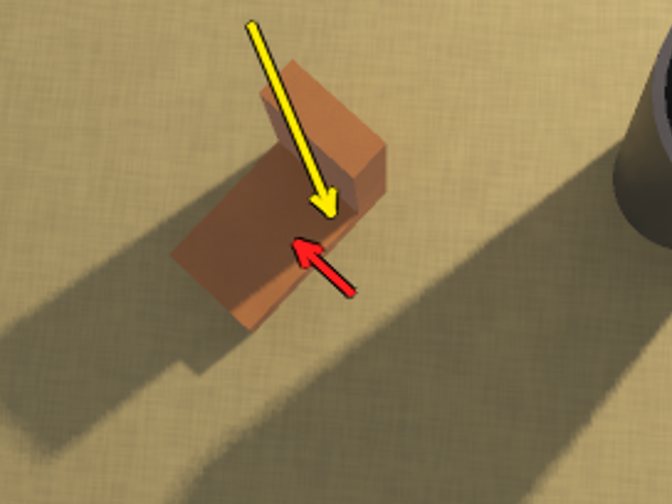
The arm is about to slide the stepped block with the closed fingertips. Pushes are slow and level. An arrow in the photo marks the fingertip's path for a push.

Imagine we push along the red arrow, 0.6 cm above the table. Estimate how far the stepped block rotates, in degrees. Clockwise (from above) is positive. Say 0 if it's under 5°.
22
